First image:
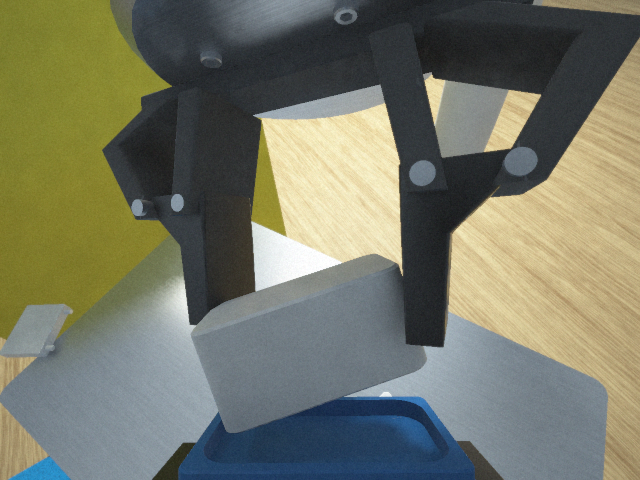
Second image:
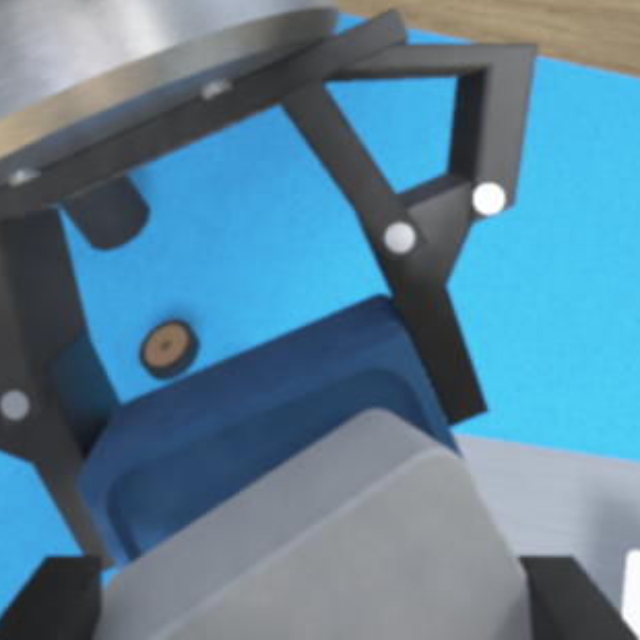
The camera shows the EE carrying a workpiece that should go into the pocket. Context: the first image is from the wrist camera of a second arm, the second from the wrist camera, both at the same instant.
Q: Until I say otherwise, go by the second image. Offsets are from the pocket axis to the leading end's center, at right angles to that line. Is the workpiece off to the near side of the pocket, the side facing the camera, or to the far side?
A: far
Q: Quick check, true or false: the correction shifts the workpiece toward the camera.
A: True
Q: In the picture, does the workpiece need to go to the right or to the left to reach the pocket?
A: It needs to go to the left.
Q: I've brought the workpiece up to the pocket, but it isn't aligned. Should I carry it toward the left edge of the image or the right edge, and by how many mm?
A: The left edge, 1.2 mm
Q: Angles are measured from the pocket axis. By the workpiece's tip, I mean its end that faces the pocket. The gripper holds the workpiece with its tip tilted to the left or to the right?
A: The tip is tilted to the left.
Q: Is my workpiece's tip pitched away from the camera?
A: Yes.
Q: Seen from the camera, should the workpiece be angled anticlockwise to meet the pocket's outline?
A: No
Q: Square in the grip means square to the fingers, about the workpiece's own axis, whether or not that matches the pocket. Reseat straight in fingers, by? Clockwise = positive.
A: +28°
